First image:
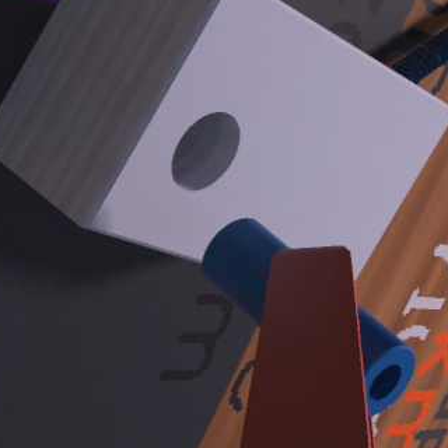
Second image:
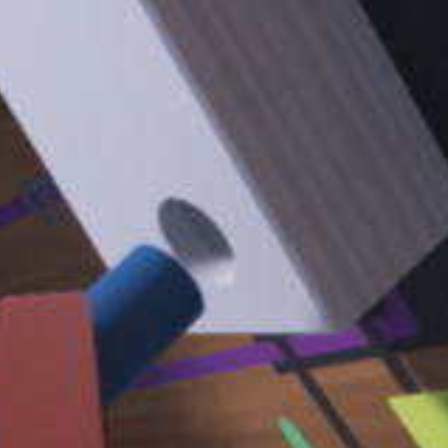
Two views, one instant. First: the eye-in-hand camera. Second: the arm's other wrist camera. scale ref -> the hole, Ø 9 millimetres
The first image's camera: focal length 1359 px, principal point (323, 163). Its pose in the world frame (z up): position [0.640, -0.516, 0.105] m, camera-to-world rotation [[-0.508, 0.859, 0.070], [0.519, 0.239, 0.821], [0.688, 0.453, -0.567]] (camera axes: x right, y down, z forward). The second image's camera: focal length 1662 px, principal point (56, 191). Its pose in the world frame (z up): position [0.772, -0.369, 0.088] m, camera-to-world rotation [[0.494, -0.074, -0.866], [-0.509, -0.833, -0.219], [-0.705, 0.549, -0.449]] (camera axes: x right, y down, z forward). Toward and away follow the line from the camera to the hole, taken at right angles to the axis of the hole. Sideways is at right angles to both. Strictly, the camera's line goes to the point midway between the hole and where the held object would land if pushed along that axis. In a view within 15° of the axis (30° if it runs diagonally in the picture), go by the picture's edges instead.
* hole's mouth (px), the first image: (206, 151)
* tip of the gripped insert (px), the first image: (233, 251)
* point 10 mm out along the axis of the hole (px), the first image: (272, 198)
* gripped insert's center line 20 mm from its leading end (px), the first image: (367, 367)
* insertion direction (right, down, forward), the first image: [-0.69, -0.45, 0.57]
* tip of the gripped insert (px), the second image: (166, 282)
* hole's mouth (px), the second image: (196, 241)
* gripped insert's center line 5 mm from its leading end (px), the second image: (126, 321)
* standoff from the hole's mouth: 8.3 mm
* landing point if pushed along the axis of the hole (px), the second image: (235, 224)
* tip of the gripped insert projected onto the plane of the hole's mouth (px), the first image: (180, 211)
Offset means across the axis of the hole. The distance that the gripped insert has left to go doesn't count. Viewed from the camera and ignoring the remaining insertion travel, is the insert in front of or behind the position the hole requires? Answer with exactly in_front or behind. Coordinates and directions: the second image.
in_front
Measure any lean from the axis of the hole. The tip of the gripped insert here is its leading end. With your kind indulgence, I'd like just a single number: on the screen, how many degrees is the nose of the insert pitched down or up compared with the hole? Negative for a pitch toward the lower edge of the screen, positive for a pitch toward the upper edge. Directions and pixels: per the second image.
+3.4°
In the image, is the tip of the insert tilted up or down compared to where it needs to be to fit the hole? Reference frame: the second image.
up
